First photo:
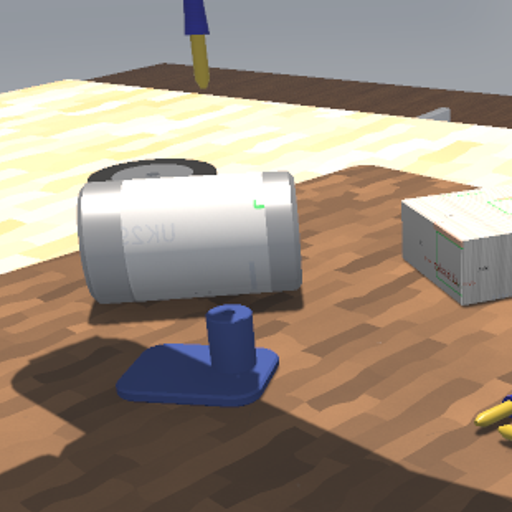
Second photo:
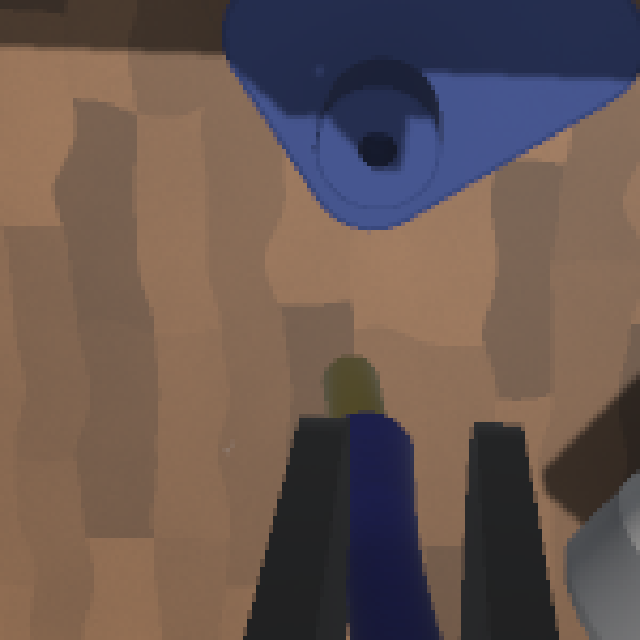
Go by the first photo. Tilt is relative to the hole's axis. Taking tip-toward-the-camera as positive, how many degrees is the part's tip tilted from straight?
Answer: 9 degrees
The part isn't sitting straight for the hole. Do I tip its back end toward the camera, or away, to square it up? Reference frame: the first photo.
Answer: Toward
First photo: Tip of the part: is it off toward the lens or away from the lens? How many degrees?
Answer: Toward the lens, 9°
